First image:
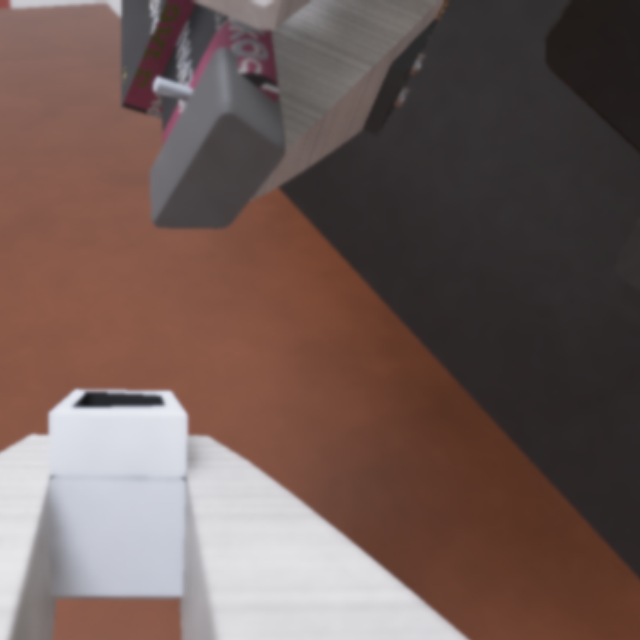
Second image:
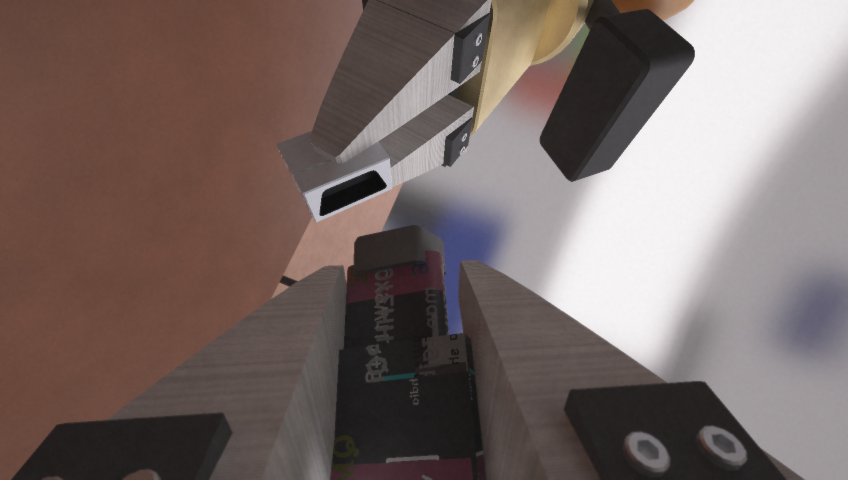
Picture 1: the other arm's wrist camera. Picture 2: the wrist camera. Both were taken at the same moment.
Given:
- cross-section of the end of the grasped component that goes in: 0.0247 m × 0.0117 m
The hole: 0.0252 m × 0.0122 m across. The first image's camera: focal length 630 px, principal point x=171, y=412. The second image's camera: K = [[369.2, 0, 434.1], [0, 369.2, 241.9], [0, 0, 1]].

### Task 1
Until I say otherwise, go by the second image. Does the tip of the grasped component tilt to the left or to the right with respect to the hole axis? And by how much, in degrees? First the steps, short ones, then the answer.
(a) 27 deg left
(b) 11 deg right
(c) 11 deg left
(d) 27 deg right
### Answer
Tip at x=393, y=240
50 mm back along its center line: x=397, y=455
If it were straight, that would be at x=505, y=416
The difference has a component of 111.6 px to the left
At about 4.88 px/mm, that's 111.6 / 4.88 = 22.9 mm
Its back end leans asin(22.9 / 50) = 27° that way, so its tip points to the right
Final answer: d

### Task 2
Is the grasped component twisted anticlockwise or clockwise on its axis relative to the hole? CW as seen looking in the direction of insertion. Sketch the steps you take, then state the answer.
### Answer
Across its tip, its midline runs from x=355, y=248 to x=434, y=231
Matched to the hole, that would run from x=350, y=241 to x=436, y=238
So it's rolled about 20° anticlockwise
Final answer: Anticlockwise

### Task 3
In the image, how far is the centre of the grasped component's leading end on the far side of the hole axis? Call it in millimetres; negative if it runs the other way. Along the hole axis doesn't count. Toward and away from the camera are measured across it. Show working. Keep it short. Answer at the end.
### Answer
The second image: tip at x=393, y=240, hole at x=352, y=191
The first image: tip at x=219, y=185, hole at x=121, y=399
Let g be the gap along the axis, d the offset away from the second image's camera, and s the offset to the right in the second image
s ≈ 2.9 mm
In the second image it looks 16.5 mm out along the axis: 0.8 g + 0.6 d - 0.01 s = 16.5
In the first image it looks 13.2 mm across the axis (right is positive): -0.98 d + 0.19 s = 13.2
Solving: g = 30.3 mm, d = -12.9 mm
Final answer: -12.9
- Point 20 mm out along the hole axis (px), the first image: x=123, y=257
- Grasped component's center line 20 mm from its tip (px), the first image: x=211, y=77
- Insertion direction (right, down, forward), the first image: [-0.02, 0.99, 0.12]
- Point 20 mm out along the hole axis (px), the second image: x=379, y=236
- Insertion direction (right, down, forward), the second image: [-0.52, -0.76, 0.40]
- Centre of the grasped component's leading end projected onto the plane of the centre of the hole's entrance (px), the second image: x=346, y=164
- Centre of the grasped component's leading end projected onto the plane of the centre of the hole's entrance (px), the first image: x=213, y=401

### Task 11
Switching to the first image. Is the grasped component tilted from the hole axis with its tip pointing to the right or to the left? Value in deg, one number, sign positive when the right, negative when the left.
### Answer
3

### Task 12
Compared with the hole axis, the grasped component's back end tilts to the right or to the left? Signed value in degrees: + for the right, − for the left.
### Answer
-3
